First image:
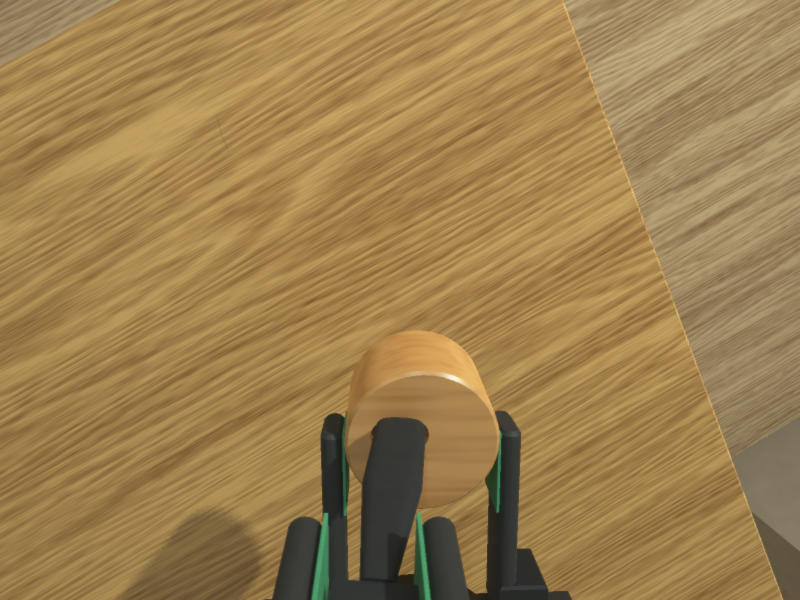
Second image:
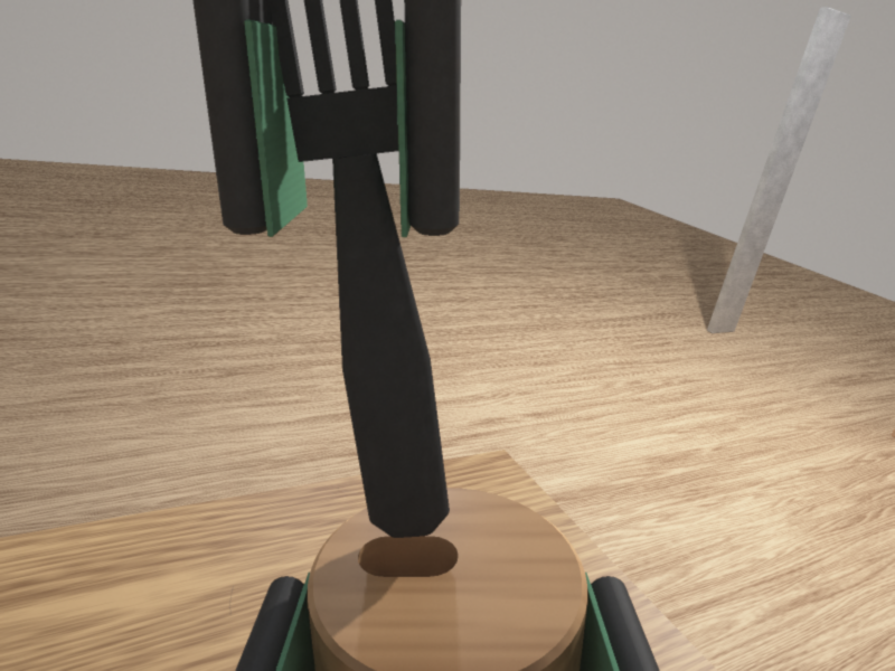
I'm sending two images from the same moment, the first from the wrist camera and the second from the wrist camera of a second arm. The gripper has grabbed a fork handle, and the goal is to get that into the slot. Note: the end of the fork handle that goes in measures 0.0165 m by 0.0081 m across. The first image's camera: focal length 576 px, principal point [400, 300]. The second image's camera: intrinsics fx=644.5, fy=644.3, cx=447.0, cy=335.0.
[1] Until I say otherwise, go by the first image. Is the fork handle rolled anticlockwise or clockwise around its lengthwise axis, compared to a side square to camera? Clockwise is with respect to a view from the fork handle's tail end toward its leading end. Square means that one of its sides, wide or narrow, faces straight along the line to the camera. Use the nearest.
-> anticlockwise
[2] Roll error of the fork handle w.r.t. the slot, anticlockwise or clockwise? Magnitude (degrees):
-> clockwise, 1°
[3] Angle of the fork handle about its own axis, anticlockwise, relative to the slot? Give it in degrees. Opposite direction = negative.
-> -1
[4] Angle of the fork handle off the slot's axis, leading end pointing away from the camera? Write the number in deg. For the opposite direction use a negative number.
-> 3
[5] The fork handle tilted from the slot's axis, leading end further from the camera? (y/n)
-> yes
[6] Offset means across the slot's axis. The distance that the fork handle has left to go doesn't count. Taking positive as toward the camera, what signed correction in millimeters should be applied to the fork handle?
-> -5.4 mm
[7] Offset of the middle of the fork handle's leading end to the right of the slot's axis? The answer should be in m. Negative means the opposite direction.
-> 0.0009
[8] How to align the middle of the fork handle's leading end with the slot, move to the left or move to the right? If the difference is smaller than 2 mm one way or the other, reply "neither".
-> neither
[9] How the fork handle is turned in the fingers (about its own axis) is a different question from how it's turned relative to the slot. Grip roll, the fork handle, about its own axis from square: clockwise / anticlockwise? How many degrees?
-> 0°
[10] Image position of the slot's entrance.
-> [399, 435]
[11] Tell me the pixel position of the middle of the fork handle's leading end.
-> [401, 424]
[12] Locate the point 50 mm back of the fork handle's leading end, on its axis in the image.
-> [387, 514]
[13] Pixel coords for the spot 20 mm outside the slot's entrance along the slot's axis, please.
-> [402, 468]
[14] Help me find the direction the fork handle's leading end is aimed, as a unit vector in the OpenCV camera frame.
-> [0.07, -0.24, 0.97]
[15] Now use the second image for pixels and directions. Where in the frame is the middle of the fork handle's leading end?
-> [411, 529]
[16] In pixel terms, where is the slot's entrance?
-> [408, 555]
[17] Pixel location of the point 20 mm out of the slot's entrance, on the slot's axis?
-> [405, 471]
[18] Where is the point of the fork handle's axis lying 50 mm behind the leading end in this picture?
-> [376, 297]
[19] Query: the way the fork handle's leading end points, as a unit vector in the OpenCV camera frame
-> [0.11, 0.93, 0.35]
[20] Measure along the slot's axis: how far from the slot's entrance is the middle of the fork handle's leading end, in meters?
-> 0.0019 m
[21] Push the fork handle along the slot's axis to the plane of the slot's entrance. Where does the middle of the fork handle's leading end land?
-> [411, 537]
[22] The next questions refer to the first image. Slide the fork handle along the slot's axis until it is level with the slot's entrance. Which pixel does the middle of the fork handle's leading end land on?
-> [401, 421]
